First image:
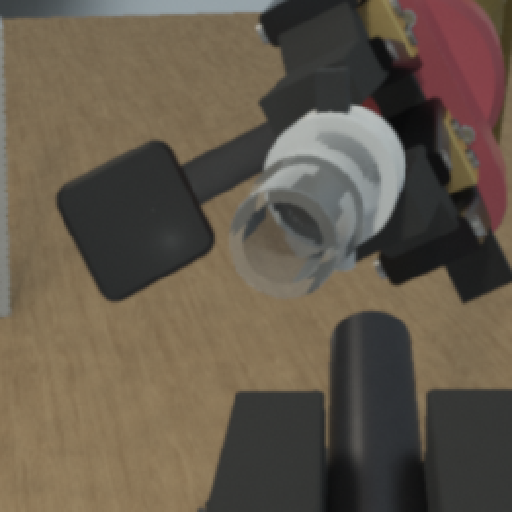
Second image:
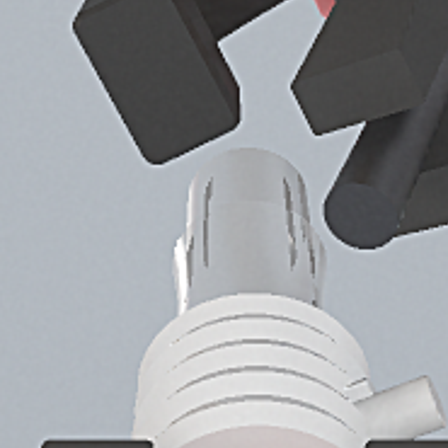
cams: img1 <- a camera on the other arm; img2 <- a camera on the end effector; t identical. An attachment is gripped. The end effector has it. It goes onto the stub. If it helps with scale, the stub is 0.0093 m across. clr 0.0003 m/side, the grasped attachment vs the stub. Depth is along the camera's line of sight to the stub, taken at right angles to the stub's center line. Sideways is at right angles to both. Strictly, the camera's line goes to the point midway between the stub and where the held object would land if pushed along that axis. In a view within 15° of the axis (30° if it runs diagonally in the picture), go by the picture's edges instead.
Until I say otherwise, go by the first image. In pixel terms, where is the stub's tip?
[371, 343]
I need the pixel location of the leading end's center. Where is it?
[282, 243]
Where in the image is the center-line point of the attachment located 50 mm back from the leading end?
[347, 160]
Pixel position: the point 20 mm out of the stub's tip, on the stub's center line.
[367, 240]
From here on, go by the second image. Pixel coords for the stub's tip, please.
[360, 216]
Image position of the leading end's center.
[247, 198]
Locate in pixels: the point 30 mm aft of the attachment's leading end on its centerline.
[253, 374]
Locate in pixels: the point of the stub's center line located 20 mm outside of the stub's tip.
[313, 316]
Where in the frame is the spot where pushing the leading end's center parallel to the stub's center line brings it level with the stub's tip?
[272, 159]
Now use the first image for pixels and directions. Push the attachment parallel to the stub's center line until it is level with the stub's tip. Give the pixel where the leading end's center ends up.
[277, 291]
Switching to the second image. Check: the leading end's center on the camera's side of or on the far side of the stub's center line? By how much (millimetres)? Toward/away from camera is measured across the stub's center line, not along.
camera's side, 1 mm
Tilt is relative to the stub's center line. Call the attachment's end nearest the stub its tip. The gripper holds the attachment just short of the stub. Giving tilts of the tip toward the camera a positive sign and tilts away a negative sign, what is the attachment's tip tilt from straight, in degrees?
-8.8°
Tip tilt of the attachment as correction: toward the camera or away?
As correction, the tip should be tilted 8.8° toward the camera.
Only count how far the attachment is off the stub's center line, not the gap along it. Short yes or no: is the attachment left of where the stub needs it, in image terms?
Yes
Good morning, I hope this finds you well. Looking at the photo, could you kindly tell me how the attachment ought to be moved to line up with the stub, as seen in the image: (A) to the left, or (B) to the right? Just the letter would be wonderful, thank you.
B
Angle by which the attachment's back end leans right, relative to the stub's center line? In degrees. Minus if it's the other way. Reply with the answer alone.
18.3
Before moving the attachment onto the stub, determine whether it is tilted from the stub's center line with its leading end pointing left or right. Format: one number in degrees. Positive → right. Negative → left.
-18.3
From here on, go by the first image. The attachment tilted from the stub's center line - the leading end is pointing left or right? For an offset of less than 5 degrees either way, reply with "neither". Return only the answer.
left
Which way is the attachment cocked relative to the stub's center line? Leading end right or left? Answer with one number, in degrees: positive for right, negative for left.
-9.5
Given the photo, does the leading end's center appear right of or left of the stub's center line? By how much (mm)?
left, 11 mm
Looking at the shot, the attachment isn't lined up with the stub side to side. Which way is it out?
Left
